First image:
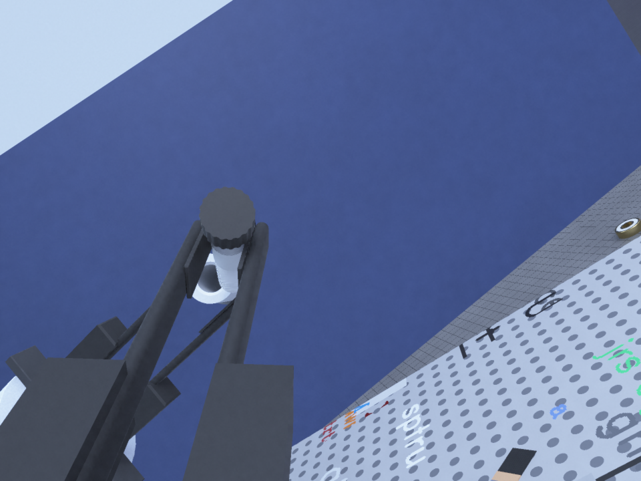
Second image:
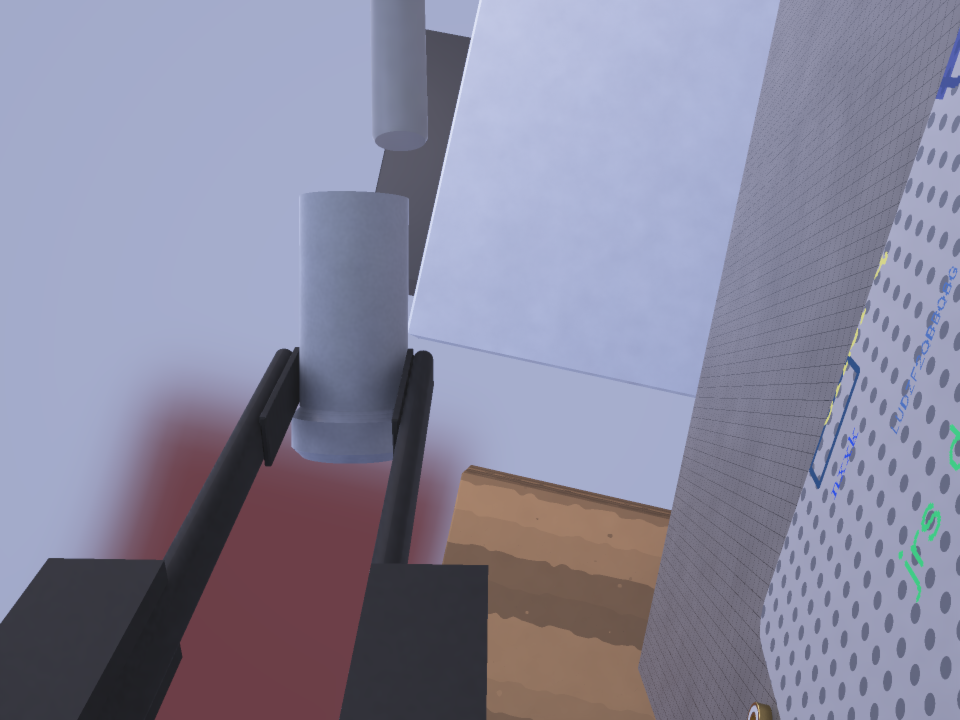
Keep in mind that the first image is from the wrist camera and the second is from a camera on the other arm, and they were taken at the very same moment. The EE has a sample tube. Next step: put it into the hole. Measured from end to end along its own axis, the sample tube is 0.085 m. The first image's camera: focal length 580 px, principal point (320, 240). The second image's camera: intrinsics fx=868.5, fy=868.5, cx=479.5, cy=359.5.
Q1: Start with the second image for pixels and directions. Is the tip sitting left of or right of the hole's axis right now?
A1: Right
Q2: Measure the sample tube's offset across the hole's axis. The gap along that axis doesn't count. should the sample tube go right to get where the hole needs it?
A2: no
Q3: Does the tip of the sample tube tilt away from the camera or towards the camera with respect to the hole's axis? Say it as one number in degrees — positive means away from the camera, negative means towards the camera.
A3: -13
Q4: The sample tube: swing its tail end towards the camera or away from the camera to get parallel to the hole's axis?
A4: Towards
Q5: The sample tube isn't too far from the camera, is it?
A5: Yes, it is.
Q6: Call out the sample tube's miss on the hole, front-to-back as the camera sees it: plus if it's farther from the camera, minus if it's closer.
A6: +7.0 mm
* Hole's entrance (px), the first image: (210, 278)
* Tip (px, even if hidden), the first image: (233, 279)
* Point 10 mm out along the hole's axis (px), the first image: (205, 278)
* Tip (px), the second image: (400, 141)
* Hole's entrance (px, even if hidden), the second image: (354, 198)
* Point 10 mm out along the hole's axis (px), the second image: (354, 143)
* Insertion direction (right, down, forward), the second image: [-0.01, 1.00, 0.06]
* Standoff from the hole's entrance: 12.0 mm
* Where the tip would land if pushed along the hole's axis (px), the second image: (399, 203)
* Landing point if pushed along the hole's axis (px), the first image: (237, 279)
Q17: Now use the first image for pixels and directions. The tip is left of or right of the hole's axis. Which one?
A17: Right
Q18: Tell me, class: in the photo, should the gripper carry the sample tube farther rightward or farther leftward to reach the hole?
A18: It should carry it farther leftward.
